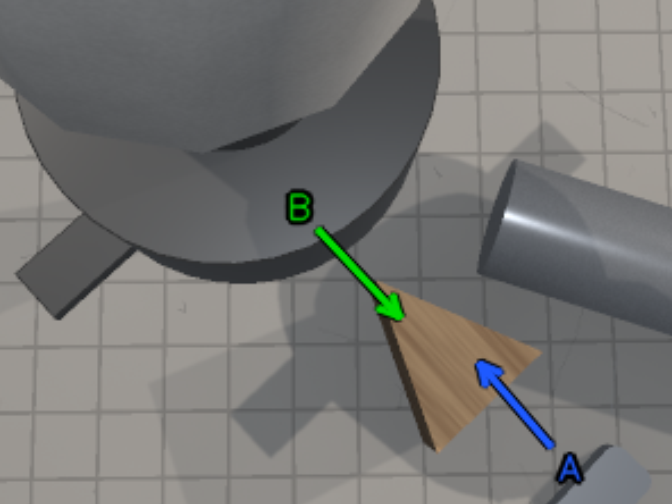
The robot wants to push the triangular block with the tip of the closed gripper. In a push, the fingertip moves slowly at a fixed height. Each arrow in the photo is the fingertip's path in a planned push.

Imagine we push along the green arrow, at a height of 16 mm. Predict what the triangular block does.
It slides along with almost no turn.
